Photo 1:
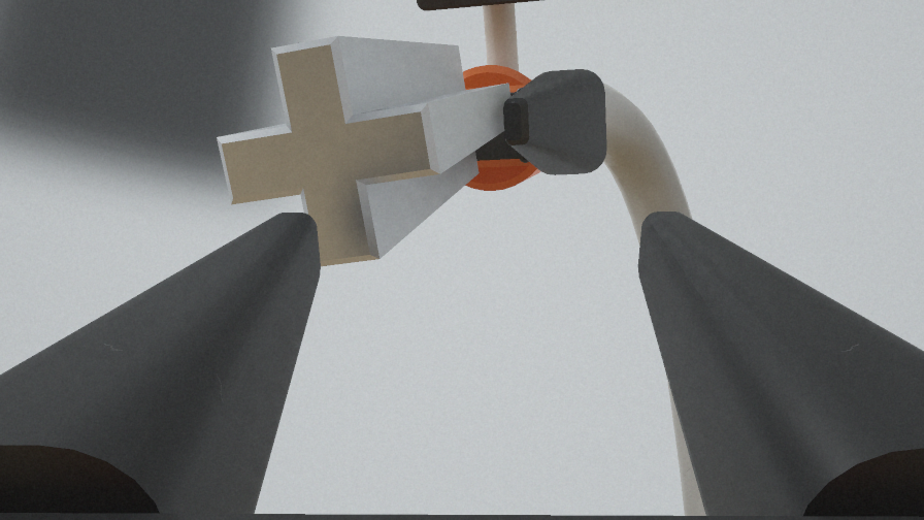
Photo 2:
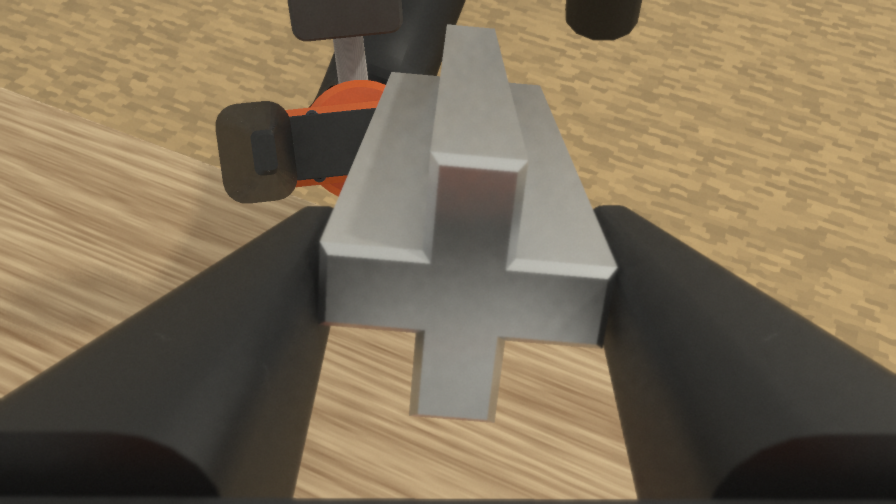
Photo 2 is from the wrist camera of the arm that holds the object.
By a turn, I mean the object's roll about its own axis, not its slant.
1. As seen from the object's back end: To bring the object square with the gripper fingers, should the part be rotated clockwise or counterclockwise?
counterclockwise

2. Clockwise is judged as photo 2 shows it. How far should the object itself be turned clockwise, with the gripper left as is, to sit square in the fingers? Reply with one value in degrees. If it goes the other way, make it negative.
-5

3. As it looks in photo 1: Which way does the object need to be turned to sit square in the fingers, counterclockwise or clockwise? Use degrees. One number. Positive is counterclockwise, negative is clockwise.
-5
